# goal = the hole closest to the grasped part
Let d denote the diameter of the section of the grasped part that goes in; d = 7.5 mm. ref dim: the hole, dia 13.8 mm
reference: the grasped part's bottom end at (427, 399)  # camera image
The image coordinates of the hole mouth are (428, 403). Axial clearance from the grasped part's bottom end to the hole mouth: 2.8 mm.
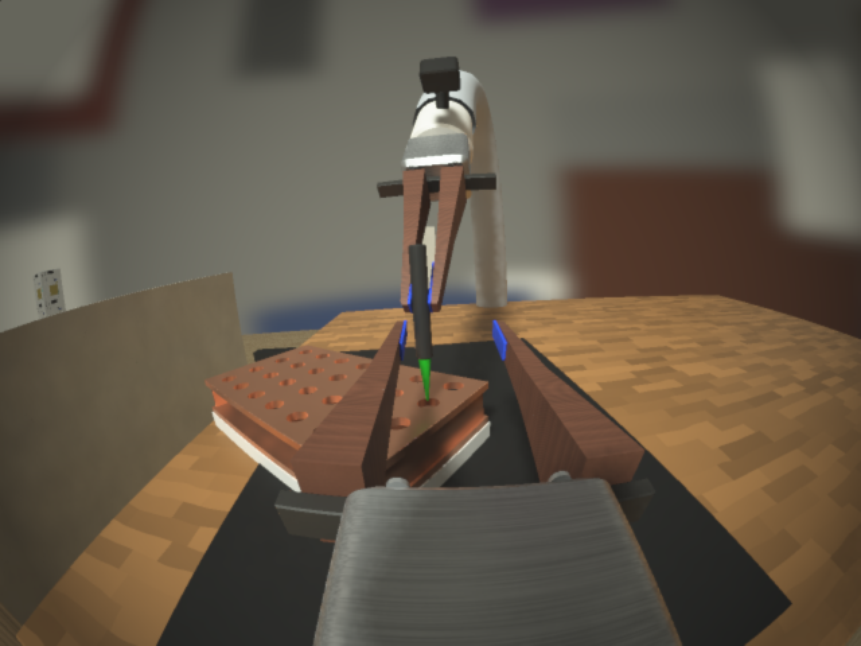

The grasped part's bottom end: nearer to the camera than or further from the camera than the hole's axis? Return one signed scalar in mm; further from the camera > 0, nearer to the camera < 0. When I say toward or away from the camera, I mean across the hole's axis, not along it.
-1.4
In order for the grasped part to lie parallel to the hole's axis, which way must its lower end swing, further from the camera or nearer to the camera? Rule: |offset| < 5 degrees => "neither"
neither
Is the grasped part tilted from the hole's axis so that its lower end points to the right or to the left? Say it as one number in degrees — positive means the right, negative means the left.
0
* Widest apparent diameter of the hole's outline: 23 px
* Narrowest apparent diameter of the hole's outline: 10 px
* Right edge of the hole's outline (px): (439, 402)
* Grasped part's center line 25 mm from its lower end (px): (424, 360)
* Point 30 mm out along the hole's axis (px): (425, 355)
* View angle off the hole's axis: 64 degrees
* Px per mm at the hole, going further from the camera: 0.7
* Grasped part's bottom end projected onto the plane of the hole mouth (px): (427, 404)
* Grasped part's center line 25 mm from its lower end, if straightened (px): (424, 360)
